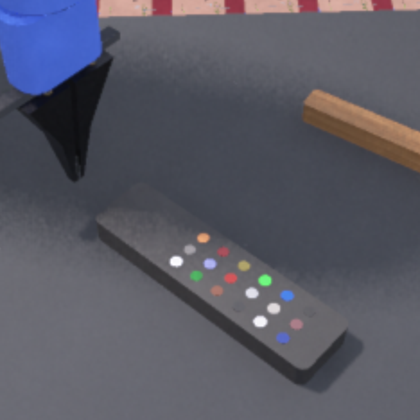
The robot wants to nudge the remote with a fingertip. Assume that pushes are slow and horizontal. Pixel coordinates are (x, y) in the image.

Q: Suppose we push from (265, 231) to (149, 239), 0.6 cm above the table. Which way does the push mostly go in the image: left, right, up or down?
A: left

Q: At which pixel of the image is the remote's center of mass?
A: (215, 276)

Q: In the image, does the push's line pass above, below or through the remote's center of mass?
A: Above it

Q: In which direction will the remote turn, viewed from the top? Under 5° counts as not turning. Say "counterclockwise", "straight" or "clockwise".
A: counterclockwise
